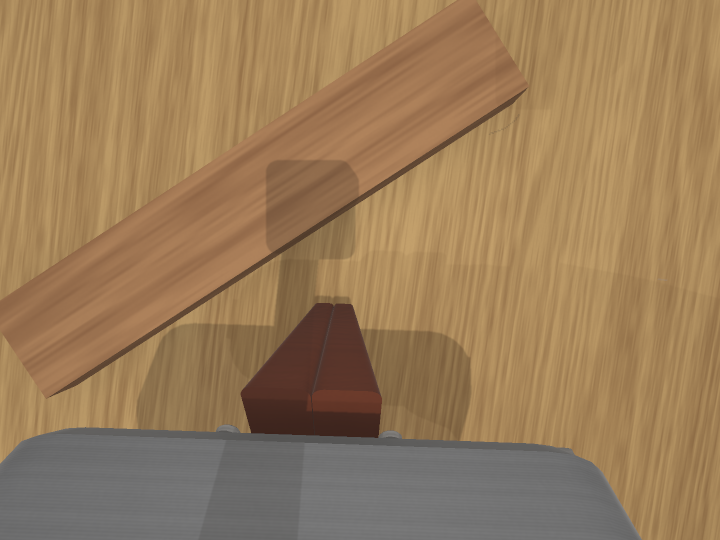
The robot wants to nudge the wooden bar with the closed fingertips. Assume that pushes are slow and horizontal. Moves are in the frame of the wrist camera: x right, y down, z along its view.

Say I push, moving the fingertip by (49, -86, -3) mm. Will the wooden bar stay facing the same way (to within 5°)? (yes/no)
no
